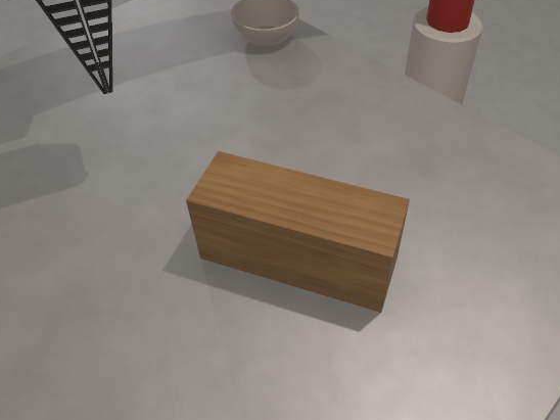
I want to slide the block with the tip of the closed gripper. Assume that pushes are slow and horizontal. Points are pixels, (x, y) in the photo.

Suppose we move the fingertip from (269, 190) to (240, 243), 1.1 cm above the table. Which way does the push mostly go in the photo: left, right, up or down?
down

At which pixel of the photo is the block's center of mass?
(298, 230)

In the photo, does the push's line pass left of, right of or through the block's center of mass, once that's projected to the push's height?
Left of it

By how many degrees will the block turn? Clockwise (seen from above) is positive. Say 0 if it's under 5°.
-29
